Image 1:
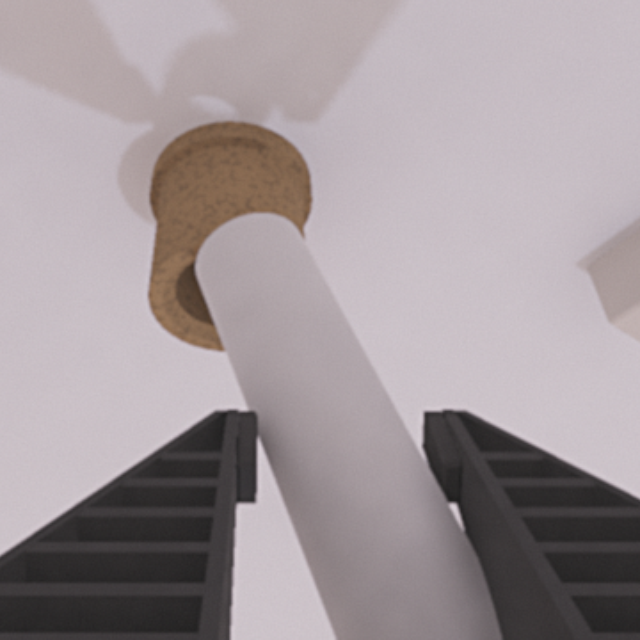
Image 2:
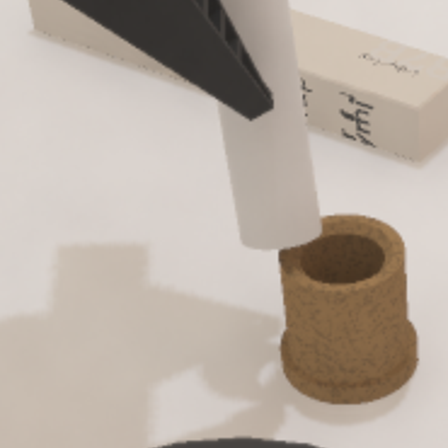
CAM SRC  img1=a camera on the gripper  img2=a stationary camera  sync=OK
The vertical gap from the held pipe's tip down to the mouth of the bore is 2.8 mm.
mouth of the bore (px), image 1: (228, 300)
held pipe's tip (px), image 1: (250, 258)
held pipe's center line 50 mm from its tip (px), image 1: (370, 518)
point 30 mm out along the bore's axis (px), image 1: (223, 448)
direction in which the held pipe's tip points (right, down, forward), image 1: [-0.30, -0.59, 0.75]
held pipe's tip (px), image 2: (281, 235)
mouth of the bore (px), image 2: (341, 251)
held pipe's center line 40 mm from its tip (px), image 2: (252, 52)
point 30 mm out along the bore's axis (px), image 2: (332, 135)
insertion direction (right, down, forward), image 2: [0.02, 0.70, 0.72]
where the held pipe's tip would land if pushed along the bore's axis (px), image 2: (282, 245)
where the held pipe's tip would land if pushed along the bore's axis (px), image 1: (250, 246)
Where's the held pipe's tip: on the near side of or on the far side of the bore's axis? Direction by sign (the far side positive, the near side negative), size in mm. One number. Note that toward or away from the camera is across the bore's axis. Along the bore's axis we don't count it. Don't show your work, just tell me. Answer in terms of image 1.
-13.1
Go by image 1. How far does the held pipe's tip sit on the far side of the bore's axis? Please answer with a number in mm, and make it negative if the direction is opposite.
-13.1
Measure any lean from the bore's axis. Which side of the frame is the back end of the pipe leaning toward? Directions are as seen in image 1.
Right
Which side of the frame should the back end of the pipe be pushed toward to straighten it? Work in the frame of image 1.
Left
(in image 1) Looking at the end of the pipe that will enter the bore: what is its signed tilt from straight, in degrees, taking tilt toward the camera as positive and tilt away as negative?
-4°
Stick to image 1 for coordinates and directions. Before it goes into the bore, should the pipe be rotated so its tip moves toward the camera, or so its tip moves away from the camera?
It should be rotated so its tip moves toward the camera.
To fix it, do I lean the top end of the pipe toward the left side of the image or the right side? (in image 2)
Right side
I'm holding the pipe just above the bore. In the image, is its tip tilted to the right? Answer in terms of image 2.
Yes
